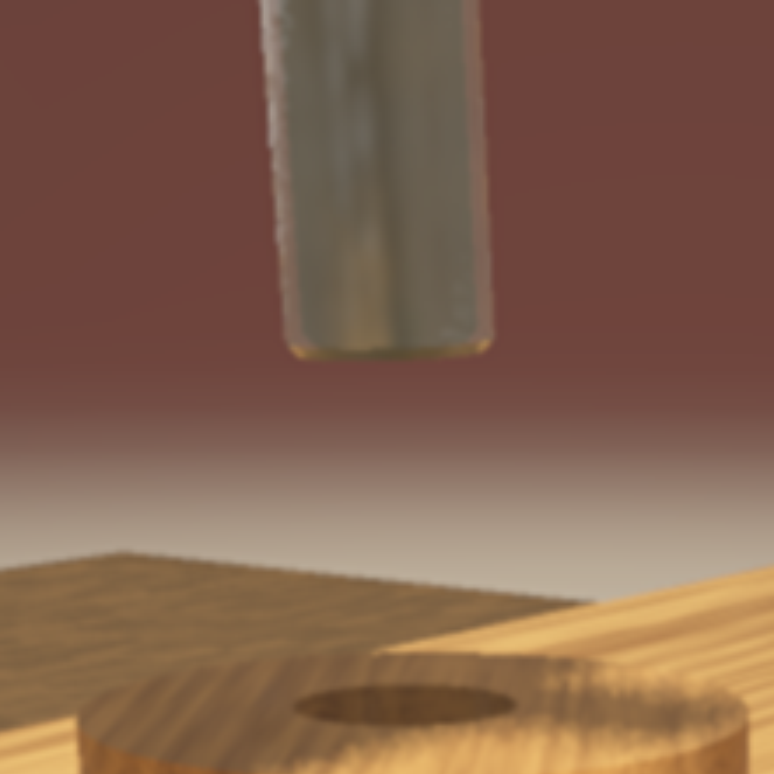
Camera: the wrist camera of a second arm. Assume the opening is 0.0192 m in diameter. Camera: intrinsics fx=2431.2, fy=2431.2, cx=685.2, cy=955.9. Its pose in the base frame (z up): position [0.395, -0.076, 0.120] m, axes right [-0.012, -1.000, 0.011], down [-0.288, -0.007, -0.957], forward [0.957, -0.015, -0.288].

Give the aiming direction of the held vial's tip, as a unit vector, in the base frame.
[0.05, -0.03, -1.00]

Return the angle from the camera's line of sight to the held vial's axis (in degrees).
85

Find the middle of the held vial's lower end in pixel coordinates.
(391, 351)

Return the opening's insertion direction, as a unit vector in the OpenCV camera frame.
[-0.01, 0.96, 0.29]

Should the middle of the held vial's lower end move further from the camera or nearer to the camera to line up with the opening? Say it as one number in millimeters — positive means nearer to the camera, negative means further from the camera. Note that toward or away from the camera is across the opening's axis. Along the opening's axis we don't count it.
1.0

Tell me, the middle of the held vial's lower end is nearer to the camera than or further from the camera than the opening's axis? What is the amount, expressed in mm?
1.0 mm further

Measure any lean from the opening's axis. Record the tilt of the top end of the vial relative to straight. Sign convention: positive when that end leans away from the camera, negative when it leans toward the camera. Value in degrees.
-2°

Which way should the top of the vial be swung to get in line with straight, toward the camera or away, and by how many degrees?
Away from the camera, 2°

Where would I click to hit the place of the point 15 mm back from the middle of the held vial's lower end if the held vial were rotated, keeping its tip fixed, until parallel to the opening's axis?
(386, 159)

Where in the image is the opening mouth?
(405, 704)

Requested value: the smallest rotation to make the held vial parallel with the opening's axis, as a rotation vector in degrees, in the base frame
[2, 3, 0]

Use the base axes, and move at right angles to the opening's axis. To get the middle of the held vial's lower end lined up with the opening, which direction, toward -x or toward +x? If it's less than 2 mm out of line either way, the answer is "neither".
neither

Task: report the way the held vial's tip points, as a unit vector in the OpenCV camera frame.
[0.02, 0.94, 0.33]

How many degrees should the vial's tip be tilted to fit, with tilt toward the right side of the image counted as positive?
-2°

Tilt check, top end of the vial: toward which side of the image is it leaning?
Left

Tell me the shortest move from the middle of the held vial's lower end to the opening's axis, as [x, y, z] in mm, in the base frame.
[-0.9, -0.6, 0.0]

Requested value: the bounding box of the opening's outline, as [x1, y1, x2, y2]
[291, 684, 517, 726]

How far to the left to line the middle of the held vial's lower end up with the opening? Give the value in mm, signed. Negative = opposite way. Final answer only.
-0.5

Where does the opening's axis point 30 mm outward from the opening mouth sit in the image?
(397, 341)

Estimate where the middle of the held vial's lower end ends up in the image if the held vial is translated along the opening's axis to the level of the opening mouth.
(399, 702)
